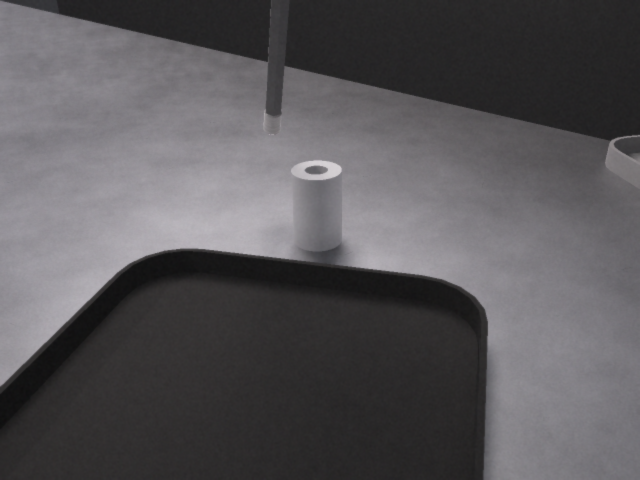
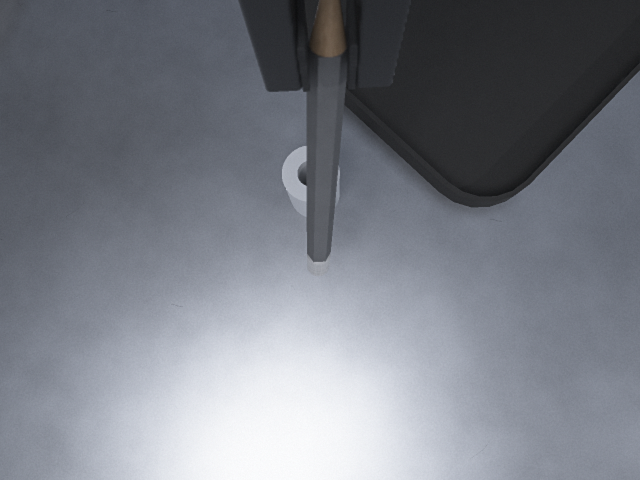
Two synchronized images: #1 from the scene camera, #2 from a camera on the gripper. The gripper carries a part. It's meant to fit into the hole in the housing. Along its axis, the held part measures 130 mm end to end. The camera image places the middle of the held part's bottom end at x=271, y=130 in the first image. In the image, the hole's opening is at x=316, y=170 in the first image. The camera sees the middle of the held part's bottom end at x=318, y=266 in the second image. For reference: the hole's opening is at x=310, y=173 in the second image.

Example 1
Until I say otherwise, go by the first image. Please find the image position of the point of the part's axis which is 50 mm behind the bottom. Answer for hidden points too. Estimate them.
x=277, y=48
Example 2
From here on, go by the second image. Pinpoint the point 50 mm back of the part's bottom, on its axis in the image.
x=321, y=200
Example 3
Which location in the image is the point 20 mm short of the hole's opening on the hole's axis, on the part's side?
x=308, y=159
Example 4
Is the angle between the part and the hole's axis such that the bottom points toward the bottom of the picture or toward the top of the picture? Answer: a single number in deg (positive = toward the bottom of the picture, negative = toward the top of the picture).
+20
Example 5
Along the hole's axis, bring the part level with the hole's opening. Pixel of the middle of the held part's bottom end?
x=319, y=268
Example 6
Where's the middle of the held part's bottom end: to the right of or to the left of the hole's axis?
Right
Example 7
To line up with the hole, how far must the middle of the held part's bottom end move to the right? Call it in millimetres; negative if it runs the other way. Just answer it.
-3.6
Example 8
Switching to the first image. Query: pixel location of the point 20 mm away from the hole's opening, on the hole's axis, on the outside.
x=315, y=131
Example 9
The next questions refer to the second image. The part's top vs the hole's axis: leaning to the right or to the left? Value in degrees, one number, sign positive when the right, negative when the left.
+3
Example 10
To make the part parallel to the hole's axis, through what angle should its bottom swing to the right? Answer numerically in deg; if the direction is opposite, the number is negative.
+3
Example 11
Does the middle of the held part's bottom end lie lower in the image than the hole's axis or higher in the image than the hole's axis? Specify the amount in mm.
Lower, 41.8 mm
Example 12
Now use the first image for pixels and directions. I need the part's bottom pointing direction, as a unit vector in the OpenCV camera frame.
[-0.11, 0.66, 0.74]
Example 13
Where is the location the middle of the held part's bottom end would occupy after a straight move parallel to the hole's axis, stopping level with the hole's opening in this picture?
x=272, y=146
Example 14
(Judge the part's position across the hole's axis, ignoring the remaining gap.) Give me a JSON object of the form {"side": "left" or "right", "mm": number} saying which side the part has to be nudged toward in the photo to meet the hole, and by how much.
{"side": "right", "mm": 22.3}
